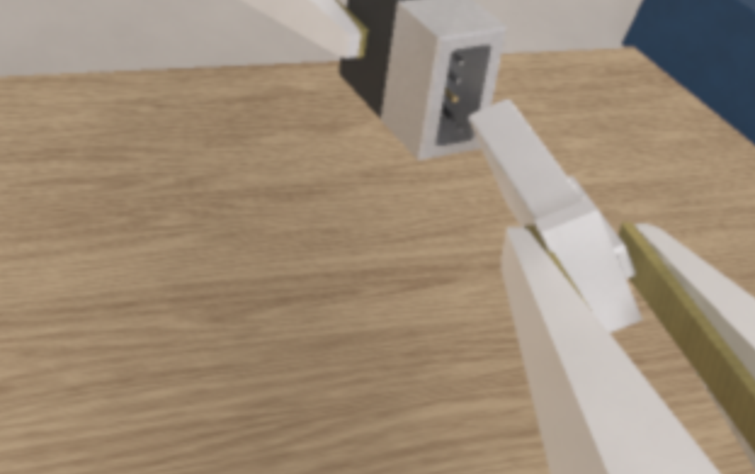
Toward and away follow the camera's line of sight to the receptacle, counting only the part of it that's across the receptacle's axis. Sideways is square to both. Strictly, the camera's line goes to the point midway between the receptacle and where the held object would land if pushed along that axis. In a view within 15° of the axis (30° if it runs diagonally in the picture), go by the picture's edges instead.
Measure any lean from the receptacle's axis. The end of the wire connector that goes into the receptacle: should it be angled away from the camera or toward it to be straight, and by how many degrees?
Toward the camera, 12°
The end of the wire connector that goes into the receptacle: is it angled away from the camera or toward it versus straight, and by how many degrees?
Away from the camera, 12°
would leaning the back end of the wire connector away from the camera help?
yes
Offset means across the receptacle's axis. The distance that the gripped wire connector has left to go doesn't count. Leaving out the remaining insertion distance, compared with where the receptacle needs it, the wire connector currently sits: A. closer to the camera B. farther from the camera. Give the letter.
A
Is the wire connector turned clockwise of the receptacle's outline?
No.
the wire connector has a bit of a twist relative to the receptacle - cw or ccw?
ccw
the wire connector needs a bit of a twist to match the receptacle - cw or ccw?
cw
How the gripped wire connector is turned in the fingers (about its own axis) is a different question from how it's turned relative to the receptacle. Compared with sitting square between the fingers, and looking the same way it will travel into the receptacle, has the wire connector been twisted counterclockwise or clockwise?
counterclockwise
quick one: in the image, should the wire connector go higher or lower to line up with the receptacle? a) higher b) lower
a
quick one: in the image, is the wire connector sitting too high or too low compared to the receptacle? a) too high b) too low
b
